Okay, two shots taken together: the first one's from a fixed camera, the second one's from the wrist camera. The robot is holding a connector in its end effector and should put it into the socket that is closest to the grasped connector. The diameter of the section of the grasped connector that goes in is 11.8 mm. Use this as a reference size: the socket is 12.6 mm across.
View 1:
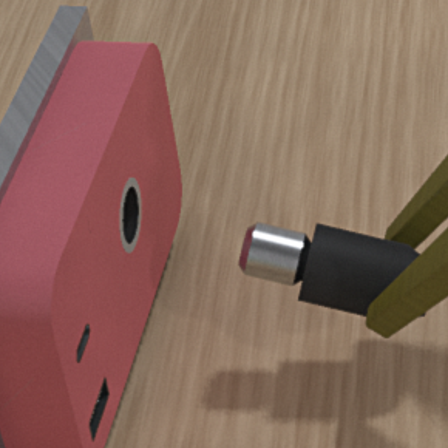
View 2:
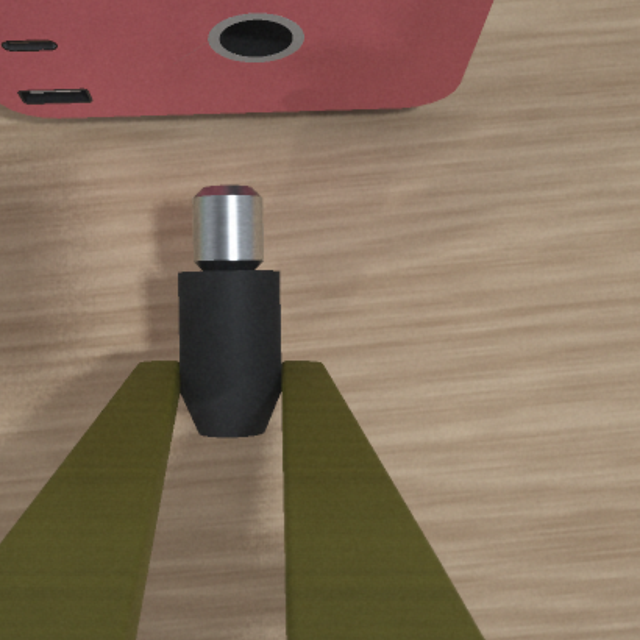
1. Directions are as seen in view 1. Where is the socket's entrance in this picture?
[130, 215]
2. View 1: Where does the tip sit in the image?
[243, 246]
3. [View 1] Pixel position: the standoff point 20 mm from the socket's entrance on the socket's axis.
[220, 219]
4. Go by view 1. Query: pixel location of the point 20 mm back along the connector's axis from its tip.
[334, 268]
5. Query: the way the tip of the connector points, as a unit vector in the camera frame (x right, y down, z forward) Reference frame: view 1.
[-0.97, -0.24, -0.04]
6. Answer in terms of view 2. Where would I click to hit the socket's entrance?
[256, 38]
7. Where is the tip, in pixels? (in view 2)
[227, 187]
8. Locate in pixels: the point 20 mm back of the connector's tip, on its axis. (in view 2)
[229, 307]
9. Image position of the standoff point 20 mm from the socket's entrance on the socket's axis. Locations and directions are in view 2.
[259, 149]
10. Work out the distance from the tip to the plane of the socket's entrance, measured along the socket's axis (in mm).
25.6 mm
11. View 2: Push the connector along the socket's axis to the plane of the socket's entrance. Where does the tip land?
[224, 47]
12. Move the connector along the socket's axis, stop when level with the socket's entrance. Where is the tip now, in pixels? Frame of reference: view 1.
[126, 241]
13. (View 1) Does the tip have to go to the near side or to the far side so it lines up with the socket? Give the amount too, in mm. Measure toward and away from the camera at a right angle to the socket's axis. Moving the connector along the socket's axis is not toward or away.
Far side, 2.3 mm
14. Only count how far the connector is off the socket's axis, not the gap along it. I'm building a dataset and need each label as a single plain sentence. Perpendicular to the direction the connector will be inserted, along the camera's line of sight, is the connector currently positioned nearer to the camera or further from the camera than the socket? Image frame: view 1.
It is positioned nearer to the camera.
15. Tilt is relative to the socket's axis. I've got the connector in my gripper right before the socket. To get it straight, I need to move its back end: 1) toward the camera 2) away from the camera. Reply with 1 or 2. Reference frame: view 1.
1
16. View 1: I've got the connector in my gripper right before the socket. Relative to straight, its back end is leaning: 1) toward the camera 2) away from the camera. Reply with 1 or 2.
2
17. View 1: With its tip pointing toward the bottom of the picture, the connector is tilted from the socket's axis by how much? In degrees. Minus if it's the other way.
-11
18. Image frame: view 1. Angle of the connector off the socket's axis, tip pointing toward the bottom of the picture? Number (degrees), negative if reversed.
-11
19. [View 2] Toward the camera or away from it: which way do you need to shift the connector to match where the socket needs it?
Toward
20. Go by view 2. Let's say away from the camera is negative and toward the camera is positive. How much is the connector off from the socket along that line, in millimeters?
-2.8 mm
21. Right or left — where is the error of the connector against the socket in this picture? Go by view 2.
Left
